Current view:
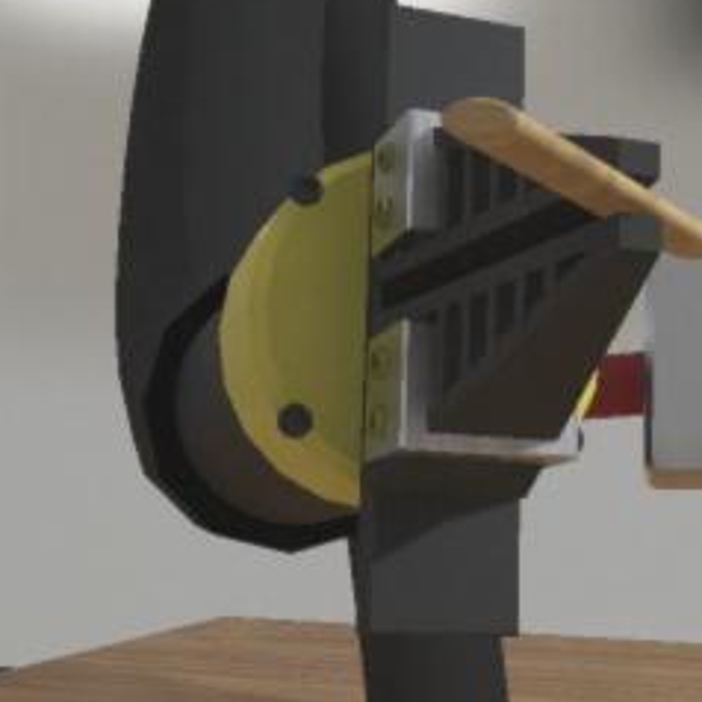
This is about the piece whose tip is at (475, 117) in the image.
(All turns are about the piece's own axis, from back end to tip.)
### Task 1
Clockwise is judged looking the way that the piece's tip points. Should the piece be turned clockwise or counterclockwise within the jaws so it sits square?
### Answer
Clockwise

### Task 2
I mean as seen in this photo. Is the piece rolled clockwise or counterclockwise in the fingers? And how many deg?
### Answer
13 degrees clockwise

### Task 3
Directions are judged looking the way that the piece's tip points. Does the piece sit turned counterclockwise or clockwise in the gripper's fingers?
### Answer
Counterclockwise

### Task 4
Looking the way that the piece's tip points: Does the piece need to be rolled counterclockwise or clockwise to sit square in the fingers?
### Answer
Clockwise

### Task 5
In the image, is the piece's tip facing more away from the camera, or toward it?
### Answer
Toward
